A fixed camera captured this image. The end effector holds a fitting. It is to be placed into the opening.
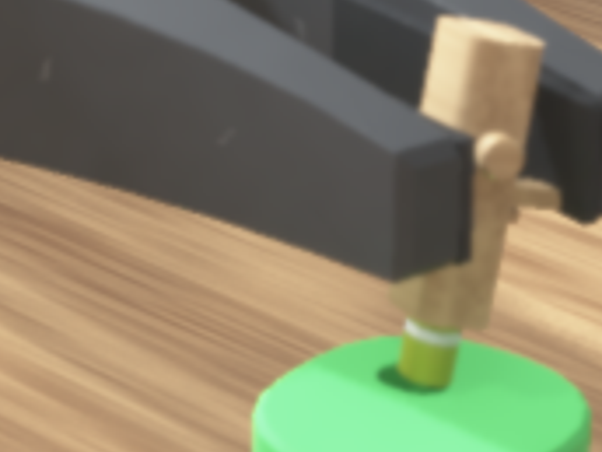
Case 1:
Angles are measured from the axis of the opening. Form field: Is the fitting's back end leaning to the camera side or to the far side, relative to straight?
The back end leans 13° to the far side.

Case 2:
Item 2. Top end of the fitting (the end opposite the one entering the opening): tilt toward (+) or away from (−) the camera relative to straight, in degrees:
-13°

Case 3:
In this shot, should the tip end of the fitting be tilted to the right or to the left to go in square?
It should be tilted to the right.

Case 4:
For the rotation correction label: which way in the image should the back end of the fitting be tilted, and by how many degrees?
Left, 9°

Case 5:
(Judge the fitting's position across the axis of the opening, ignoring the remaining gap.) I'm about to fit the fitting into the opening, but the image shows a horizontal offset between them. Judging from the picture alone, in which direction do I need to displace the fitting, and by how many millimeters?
Left, 0.8 mm.

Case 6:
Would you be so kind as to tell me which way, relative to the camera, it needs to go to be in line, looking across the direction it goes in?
Away from the camera
